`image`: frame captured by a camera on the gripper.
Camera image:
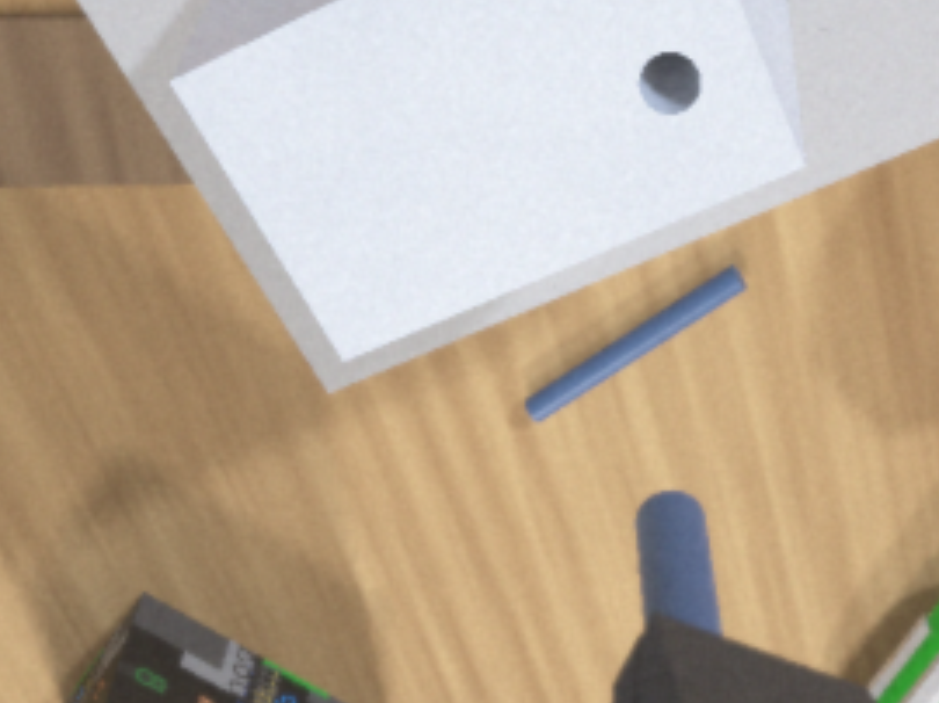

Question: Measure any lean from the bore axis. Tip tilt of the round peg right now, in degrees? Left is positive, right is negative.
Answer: +3.1°
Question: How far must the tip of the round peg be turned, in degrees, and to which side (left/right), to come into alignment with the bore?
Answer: 3.1 degrees, right
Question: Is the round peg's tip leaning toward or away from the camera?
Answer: It's leaning away from the camera.
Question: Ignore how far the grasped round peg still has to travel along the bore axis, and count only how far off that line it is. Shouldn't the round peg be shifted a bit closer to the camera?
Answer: Yes
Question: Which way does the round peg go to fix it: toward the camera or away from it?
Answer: Toward the camera, 0.7 mm.
